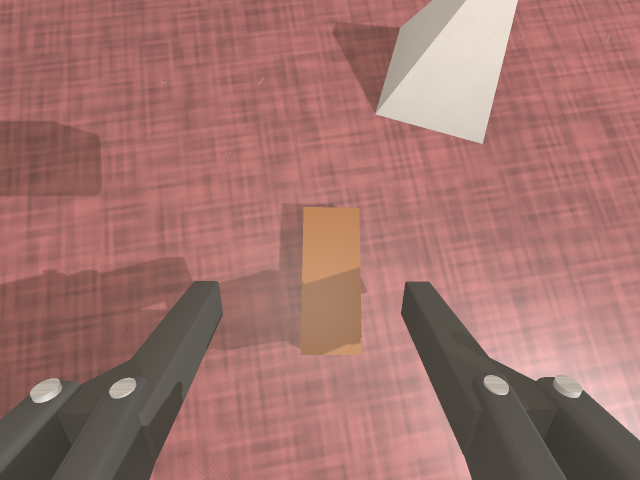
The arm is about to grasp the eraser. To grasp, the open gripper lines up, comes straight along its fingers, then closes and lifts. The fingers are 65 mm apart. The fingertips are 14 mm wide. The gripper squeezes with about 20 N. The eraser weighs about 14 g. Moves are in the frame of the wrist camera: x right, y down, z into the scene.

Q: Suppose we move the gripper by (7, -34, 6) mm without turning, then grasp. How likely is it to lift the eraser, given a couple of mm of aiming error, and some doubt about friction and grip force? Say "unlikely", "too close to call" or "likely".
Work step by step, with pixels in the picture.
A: Open fingertips: (243, 205) and (416, 206)
Their height above the table: 27 mm
Way in: clear.
Between the pads: nothing. They close 12 mm short of it.
Answer: unlikely

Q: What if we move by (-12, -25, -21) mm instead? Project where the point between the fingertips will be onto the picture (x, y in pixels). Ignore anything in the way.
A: (268, 227)

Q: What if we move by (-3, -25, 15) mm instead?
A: (306, 229)

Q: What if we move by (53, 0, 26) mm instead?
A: (433, 287)

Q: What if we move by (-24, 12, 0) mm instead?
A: (246, 331)
